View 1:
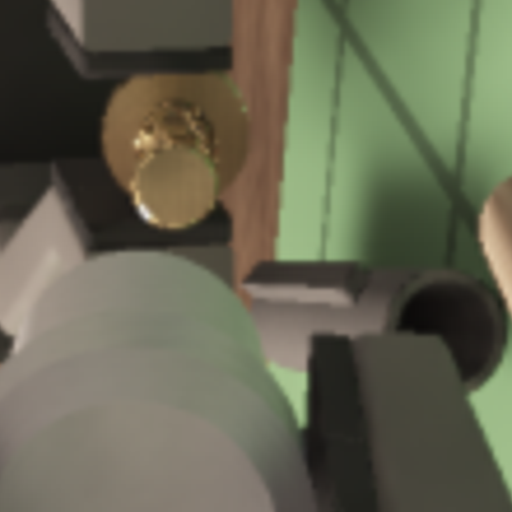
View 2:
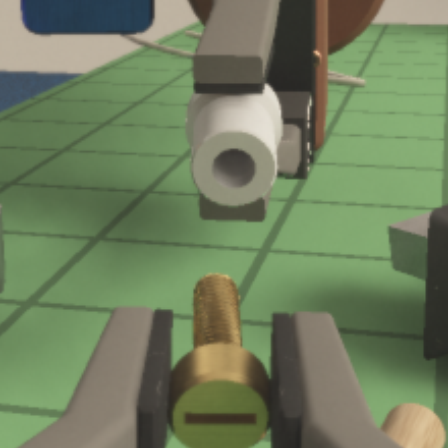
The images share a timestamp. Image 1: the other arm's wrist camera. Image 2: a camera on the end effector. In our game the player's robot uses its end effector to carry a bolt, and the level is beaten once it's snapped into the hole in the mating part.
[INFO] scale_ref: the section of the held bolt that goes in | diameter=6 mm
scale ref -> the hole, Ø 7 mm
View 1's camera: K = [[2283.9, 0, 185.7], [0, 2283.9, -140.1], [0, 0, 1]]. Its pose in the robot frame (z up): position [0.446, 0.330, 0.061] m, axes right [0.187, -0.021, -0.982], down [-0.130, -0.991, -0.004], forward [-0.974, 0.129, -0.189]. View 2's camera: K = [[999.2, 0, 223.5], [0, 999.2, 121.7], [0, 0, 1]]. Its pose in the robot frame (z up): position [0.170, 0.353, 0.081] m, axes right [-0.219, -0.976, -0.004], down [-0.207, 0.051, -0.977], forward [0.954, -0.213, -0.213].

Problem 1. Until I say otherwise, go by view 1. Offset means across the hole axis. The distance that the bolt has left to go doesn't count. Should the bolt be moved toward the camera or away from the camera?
away from the camera
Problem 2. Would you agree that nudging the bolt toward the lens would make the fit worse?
Yes
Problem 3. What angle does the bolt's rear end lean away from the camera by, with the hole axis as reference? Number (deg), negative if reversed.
2
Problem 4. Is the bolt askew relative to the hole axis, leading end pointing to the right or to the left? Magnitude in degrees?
0 degrees
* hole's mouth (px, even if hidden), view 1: (138, 372)
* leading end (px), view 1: (175, 187)
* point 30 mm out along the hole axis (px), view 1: (145, 231)
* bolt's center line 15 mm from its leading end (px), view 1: (176, 146)
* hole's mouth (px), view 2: (233, 168)
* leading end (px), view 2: (215, 291)
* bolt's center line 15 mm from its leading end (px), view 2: (218, 362)
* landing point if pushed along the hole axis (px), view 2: (218, 180)
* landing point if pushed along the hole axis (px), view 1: (175, 330)
